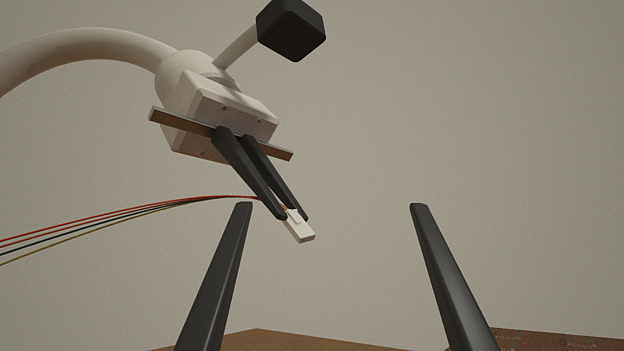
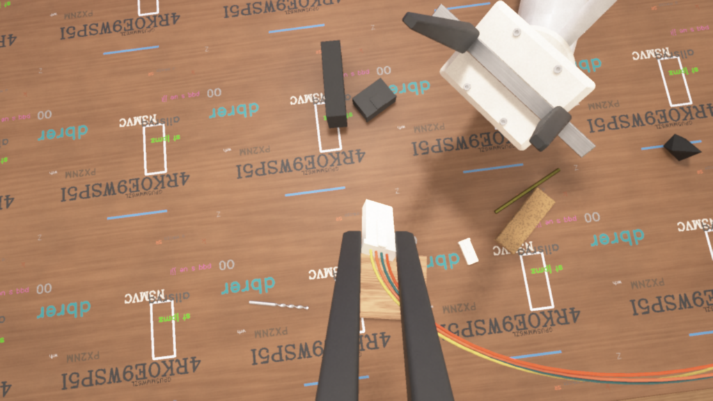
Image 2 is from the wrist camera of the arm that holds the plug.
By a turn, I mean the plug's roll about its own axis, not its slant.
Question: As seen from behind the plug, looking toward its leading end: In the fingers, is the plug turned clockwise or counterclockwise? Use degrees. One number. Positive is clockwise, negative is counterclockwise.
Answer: +20
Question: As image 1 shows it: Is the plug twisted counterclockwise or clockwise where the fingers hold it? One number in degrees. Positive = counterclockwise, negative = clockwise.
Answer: +20
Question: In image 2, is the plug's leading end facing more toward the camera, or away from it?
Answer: away
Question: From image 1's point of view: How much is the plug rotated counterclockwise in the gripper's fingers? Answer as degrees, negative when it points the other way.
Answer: +20
